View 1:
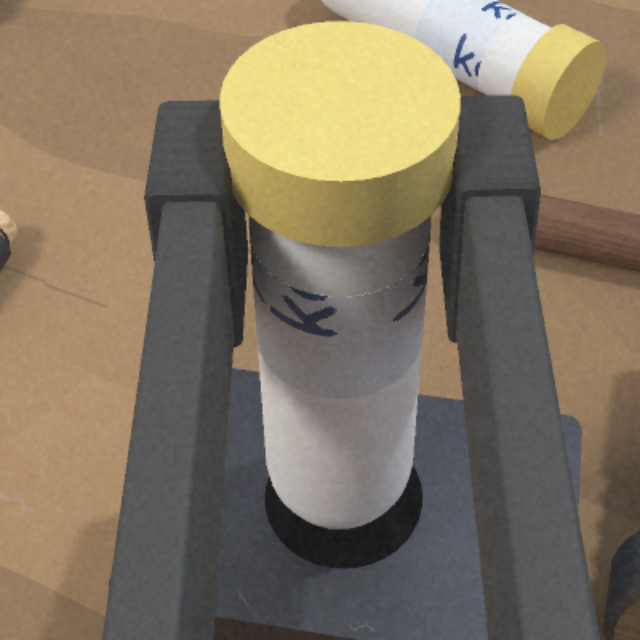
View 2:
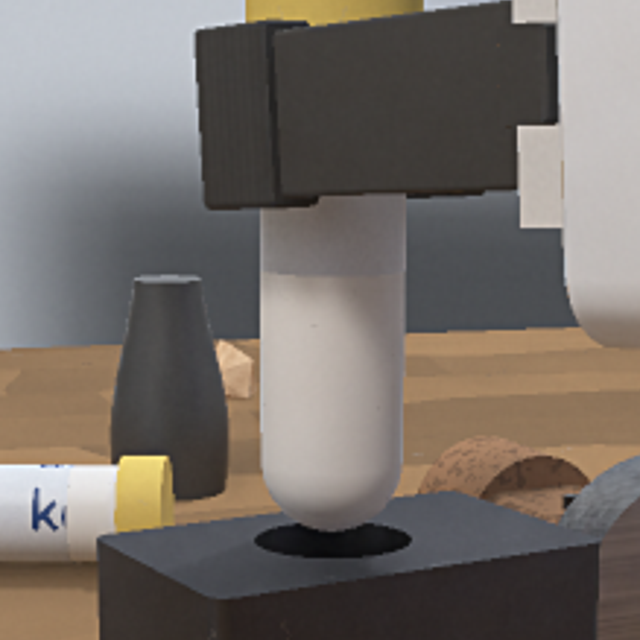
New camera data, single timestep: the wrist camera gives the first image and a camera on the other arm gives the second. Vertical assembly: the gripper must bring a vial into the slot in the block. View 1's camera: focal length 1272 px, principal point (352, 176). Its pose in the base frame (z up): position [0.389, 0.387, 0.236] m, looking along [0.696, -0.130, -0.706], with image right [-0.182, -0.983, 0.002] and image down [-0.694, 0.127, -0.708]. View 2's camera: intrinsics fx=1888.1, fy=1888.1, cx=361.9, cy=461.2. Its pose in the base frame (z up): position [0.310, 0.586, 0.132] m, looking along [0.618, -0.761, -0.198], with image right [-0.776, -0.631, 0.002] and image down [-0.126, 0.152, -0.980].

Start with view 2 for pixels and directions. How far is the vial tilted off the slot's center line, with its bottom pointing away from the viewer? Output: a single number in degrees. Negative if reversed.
-0.1
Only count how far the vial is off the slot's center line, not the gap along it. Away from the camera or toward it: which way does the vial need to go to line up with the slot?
away
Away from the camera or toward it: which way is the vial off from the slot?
toward
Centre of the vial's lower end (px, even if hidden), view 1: (339, 491)
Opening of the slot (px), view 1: (343, 495)
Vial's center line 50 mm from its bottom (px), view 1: (339, 278)
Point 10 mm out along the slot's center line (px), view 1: (343, 459)
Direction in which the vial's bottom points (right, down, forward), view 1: [-0.01, 0.71, 0.71]
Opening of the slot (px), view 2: (333, 539)
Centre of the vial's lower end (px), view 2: (331, 528)
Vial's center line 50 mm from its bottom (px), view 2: (333, 199)
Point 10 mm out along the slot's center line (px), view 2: (333, 475)
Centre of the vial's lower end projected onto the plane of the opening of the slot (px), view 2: (331, 540)
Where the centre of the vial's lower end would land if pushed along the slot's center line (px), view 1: (339, 497)
